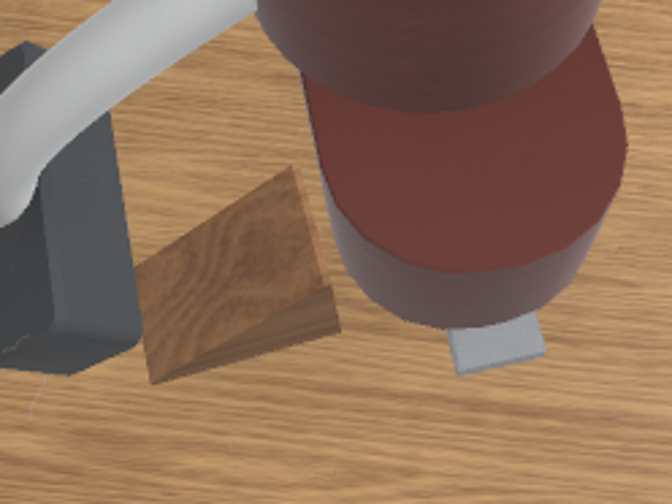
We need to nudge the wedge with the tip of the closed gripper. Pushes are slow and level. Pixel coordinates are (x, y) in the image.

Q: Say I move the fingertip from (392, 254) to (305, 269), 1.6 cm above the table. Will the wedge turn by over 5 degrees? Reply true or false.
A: false
